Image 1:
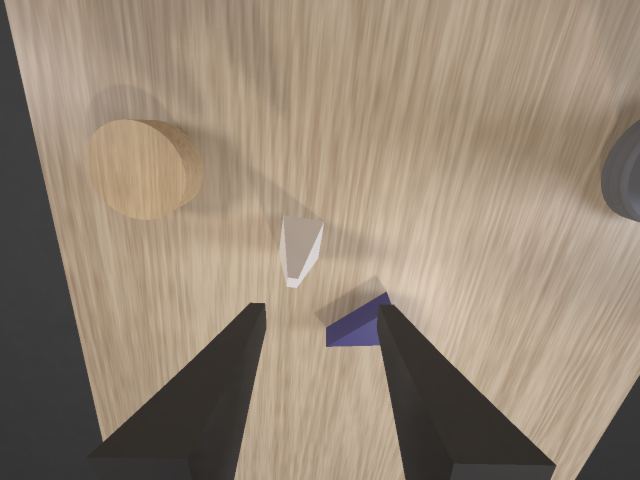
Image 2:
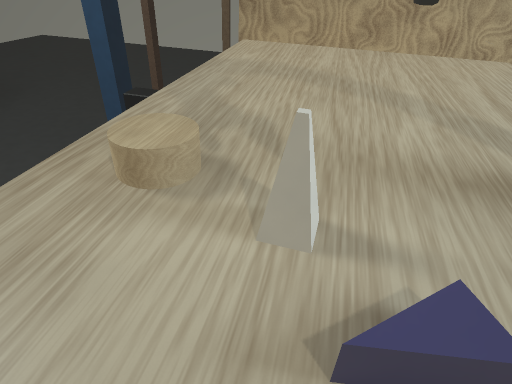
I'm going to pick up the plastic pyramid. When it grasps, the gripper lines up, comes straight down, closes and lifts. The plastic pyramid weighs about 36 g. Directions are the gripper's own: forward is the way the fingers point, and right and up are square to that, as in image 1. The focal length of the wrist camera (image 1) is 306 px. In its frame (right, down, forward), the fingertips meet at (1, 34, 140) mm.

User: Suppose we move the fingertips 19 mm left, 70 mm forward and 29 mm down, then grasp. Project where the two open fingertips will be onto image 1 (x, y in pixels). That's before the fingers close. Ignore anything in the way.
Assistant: (259, 291) and (331, 291)

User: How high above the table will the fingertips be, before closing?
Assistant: 60 mm

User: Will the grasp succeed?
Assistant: No.

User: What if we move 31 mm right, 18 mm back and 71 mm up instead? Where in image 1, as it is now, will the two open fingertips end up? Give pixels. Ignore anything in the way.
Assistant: (339, 159) and (501, 160)

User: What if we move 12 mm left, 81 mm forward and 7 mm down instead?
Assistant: (269, 256) and (341, 257)
